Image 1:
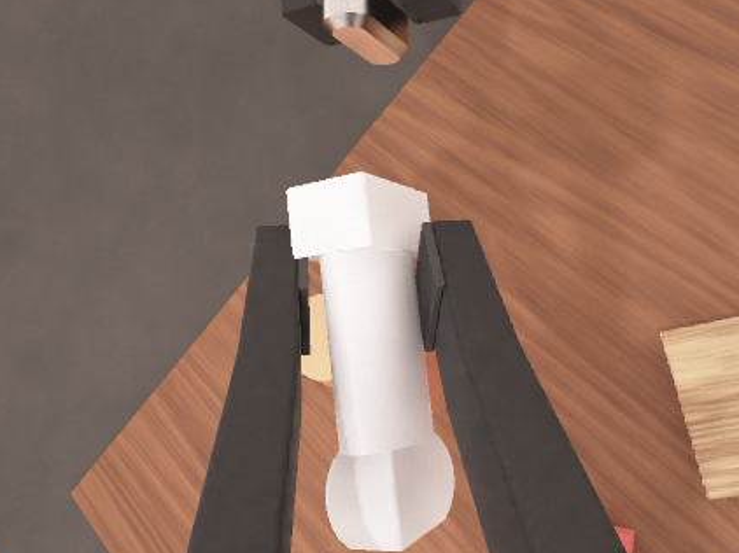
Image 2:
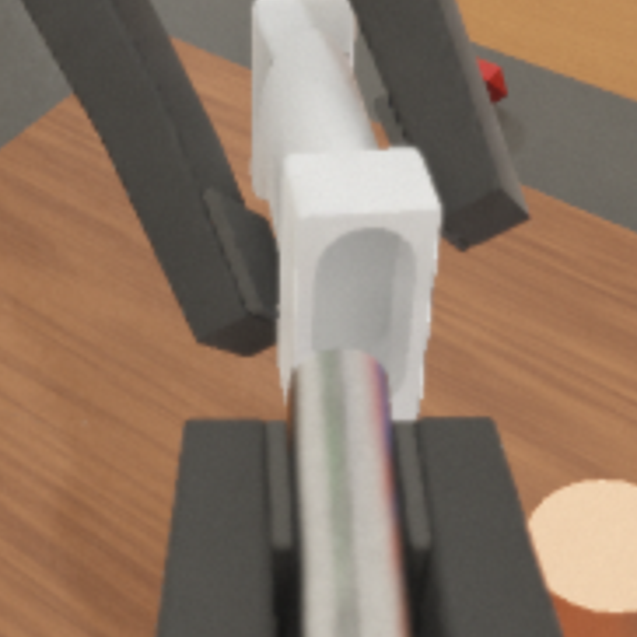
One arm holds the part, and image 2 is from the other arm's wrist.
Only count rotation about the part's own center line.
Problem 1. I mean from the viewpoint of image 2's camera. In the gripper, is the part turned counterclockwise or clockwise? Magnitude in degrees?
31° clockwise

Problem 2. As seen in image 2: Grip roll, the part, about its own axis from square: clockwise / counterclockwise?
clockwise

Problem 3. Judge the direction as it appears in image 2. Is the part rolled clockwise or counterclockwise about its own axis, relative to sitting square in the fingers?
clockwise
